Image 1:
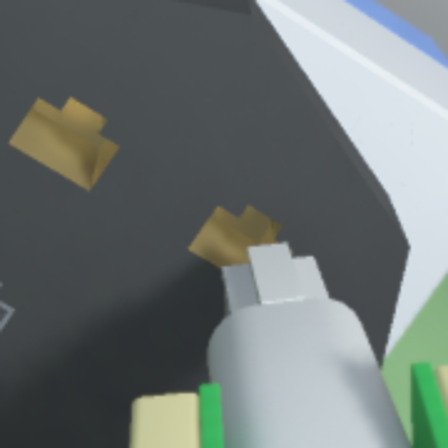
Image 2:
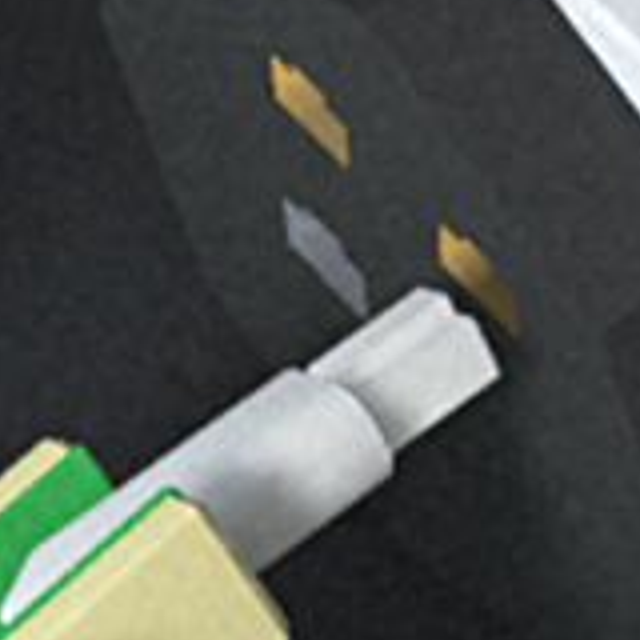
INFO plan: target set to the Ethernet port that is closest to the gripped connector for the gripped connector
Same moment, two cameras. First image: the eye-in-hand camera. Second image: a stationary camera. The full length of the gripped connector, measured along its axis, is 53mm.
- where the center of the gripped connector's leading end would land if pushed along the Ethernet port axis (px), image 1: [266, 263]
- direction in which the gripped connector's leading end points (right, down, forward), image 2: [0.74, -0.51, 0.44]
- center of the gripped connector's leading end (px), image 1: [269, 284]
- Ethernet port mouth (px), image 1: [241, 250]
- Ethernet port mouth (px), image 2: [478, 281]
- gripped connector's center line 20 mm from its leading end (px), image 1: [292, 369]
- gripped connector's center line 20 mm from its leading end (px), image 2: [301, 448]
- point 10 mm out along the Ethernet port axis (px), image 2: [400, 335]
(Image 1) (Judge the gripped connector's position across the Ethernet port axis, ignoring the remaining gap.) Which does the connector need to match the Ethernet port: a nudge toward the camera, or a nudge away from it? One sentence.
It needs a nudge toward the camera.
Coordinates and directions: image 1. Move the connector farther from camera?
No
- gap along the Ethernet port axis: 5.9 mm
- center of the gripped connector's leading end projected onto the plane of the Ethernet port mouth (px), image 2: [503, 304]
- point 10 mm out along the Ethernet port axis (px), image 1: [244, 287]
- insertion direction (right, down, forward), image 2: [0.77, -0.52, 0.38]
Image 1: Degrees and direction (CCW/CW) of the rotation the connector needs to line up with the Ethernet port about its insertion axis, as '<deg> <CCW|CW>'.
37 CW
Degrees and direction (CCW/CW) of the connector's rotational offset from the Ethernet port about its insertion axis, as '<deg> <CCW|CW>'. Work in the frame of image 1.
37 CCW
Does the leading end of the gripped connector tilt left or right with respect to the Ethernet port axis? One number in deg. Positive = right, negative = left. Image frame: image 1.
-4
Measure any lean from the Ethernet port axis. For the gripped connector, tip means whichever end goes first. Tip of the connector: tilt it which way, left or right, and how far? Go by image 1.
4° to the right
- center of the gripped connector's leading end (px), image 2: [456, 336]
